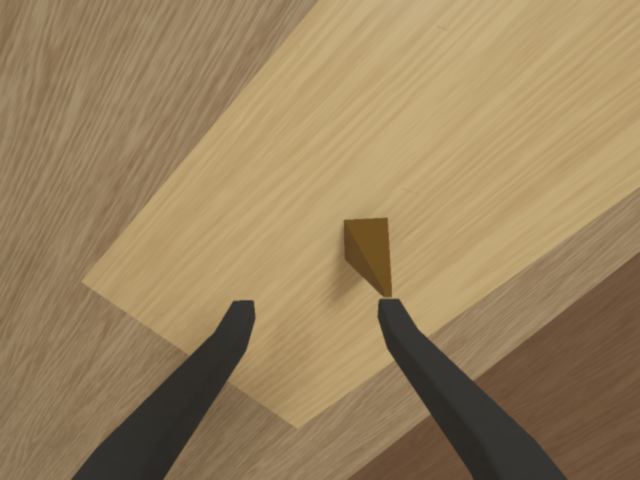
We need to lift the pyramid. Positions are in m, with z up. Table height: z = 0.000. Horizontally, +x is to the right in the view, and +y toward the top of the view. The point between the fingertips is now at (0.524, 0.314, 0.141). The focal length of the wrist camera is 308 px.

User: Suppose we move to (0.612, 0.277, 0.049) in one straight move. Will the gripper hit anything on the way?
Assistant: Yes

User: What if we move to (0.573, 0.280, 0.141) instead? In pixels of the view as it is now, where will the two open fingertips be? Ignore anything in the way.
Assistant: (360, 367) and (472, 365)

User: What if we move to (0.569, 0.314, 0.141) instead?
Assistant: (355, 309) and (477, 307)

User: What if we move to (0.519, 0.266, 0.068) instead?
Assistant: (271, 306) and (347, 305)

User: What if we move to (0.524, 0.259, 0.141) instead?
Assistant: (263, 400) and (370, 398)
